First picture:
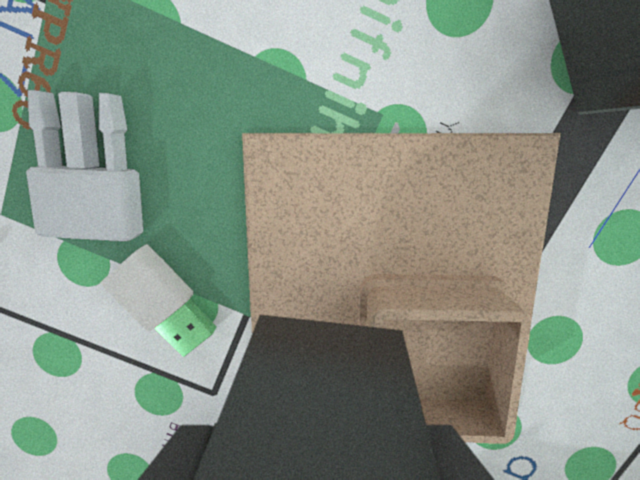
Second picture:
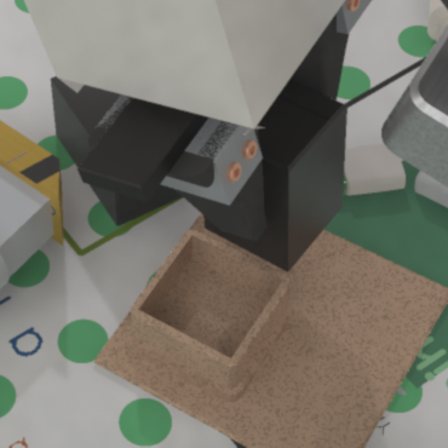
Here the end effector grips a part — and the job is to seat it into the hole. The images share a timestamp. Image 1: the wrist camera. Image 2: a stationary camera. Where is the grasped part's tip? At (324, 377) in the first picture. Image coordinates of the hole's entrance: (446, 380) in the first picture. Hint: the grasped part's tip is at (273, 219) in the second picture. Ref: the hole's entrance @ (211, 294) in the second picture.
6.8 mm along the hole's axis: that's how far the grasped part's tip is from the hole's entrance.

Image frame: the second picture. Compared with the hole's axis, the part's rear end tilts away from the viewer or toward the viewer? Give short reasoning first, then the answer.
Leading end at (273, 219)
30 mm back along its center line: (272, 153)
If it were straight, that would be at (279, 158)
The difference has a component of 5.1 px away from the viewer
At about 2.74 px/mm, that's 5.1 / 2.74 = 1.9 mm
Its rear end leans asin(1.9 / 30) = 4° that way, so its leading end points toward the viewer
Answer: away

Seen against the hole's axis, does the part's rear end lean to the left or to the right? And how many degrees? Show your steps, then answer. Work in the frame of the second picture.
Leading end at (273, 219)
30 mm back along its center line: (272, 153)
If it were straight, that would be at (279, 158)
The difference has a component of 6.9 px to the left
At about 3.53 px/mm, that's 6.9 / 3.53 = 2.0 mm
Its rear end leans asin(2.0 / 30) = 4° that way, so its leading end points to the right
Answer: left, 4°

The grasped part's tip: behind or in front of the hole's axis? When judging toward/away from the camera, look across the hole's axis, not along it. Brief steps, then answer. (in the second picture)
The second picture: leading end at (273, 219), hole at (211, 294)
The first picture: leading end at (324, 377), hole at (446, 380)
Let g be the gap along the axis, d the offset away from the second picture's camera, and s the offset to the right in the second picture
s ≈ 16.9 mm
In the second picture it looks 23.6 mm out along the axis: 0.54 g + 0.84 d - 0.03 s = 23.6
In the first picture it looks -24.2 mm across the axis (right is positive): -1.0 d + 0.01 s = -24.2
Solving: g = 6.7 mm, d = 24.4 mm
Answer: behind

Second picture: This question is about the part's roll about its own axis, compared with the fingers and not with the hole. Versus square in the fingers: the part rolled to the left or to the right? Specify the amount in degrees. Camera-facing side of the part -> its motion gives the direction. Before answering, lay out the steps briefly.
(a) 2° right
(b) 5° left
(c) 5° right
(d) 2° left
Across its leading end, its midline runs from (234, 199) to (313, 239)
Square in the fingers, that would run from (232, 202) to (315, 237)
So it's rolled about 5° to the left
Answer: b

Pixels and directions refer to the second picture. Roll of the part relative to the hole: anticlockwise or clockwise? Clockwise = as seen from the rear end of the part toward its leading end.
clockwise
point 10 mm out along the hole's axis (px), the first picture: (459, 409)
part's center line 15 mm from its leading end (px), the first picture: (320, 432)
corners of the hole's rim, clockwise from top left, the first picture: (383, 319), (521, 321), (504, 436), (378, 432)
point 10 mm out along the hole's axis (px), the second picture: (211, 276)
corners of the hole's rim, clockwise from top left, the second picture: (192, 235), (283, 280), (231, 358), (138, 309)
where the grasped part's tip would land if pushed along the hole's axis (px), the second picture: (272, 232)
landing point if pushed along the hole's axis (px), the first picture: (325, 360)
